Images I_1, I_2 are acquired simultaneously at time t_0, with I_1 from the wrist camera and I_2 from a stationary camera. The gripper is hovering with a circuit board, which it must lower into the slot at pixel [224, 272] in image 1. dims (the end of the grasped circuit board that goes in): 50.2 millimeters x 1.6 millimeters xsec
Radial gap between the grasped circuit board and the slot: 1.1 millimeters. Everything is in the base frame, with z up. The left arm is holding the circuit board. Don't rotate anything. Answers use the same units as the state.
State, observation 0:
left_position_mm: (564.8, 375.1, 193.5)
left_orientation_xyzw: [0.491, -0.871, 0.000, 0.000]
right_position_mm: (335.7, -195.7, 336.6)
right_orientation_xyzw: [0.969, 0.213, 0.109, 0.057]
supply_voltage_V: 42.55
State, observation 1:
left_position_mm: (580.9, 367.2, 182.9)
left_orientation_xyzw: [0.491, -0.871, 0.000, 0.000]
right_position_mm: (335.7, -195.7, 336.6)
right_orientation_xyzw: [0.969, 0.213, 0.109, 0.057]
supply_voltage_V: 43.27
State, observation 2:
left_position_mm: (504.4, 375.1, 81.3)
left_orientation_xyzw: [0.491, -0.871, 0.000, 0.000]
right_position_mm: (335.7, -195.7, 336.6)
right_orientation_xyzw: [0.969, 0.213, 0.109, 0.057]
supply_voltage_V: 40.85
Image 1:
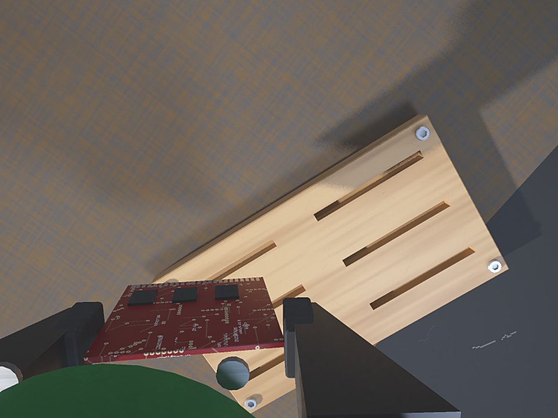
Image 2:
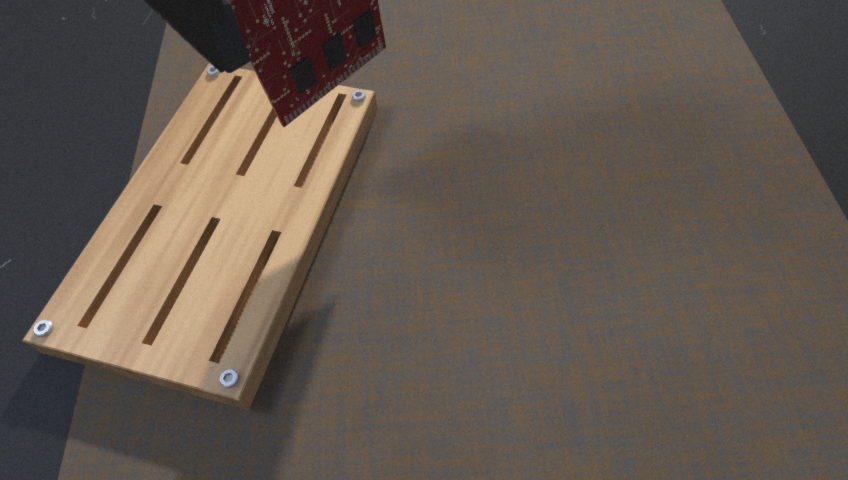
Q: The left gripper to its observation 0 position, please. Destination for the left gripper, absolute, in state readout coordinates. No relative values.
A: (564.8, 375.1, 193.5)
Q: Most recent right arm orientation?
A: [0.969, 0.213, 0.109, 0.057]
